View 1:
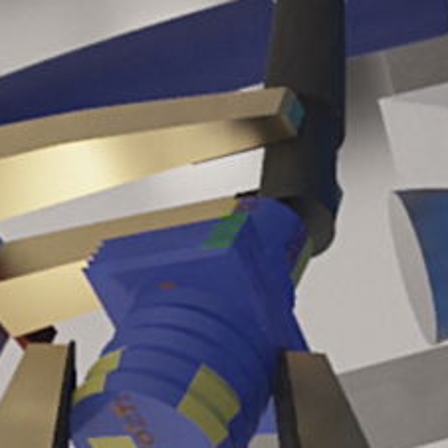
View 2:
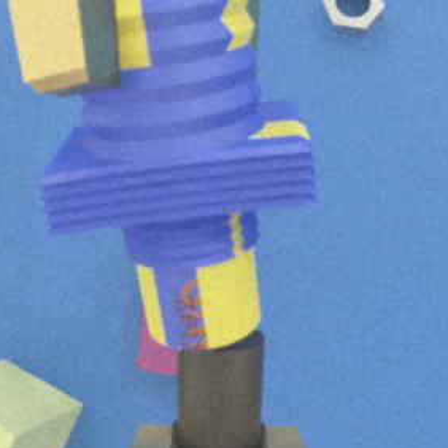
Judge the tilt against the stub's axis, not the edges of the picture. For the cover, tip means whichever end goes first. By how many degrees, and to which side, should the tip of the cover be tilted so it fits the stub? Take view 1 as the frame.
14° to the left
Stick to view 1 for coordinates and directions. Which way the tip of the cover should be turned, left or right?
It should be turned to the left.
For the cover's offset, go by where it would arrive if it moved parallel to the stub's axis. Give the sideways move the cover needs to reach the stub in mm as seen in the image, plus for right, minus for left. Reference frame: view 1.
+7.1 mm
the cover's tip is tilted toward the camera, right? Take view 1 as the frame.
no
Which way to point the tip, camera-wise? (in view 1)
Toward the camera.
